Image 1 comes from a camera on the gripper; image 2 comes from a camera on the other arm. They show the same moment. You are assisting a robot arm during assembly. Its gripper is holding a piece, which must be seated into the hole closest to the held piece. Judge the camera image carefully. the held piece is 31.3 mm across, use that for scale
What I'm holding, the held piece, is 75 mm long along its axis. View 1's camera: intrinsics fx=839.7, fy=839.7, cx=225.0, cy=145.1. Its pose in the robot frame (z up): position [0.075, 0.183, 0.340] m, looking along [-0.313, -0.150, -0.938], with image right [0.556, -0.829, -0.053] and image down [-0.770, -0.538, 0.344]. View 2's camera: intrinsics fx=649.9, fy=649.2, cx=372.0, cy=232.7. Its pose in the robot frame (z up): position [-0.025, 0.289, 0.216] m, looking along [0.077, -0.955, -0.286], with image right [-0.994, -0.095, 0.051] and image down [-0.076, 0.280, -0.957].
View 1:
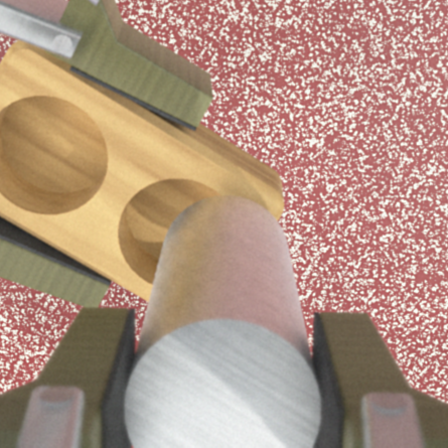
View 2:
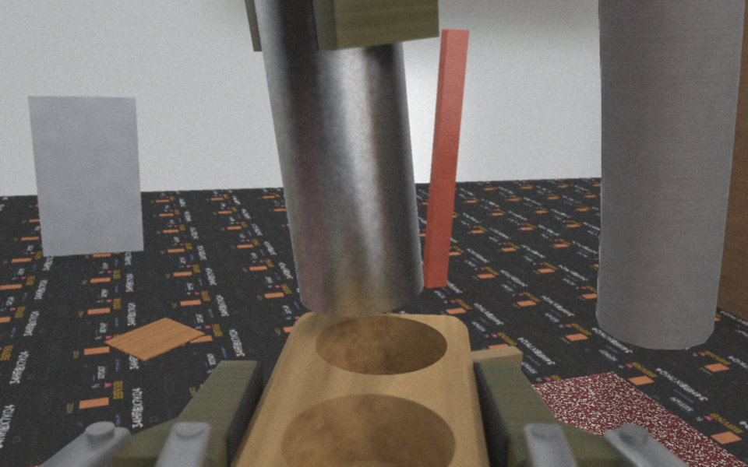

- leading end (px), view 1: (225, 256)
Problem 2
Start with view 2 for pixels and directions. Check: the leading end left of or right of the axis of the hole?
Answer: left
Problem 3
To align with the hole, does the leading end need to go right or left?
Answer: right
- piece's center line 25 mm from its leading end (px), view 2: (350, 193)
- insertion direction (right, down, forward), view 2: [0.00, 0.96, 0.29]
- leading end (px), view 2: (361, 289)
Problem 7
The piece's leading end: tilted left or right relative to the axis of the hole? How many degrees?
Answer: right, 6 degrees
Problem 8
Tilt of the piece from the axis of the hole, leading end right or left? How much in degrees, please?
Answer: right, 6 degrees
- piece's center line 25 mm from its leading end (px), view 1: (224, 294)
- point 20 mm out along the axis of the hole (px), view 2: (381, 263)
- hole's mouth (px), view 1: (178, 236)
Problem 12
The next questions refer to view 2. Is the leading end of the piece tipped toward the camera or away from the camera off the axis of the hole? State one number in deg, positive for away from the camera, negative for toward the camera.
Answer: 2
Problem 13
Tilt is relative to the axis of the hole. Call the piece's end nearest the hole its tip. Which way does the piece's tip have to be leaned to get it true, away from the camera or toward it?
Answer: Toward
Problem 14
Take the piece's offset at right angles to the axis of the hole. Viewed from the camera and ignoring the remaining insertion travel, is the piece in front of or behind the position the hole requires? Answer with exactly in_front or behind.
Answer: behind
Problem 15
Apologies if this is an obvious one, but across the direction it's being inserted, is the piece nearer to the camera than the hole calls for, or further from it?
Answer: further
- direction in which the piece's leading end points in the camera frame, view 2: [0.10, 0.94, 0.31]
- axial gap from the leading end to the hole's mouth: 9.3 mm
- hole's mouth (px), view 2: (381, 342)
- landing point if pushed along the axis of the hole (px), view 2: (361, 322)
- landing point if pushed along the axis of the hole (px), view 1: (226, 241)
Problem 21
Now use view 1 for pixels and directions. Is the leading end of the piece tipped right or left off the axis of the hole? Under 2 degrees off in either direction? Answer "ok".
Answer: ok
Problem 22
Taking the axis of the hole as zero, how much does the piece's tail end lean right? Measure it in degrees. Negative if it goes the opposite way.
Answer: 0
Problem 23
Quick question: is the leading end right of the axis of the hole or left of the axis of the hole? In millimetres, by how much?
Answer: right, 12.3 mm
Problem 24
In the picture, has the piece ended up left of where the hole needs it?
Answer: No
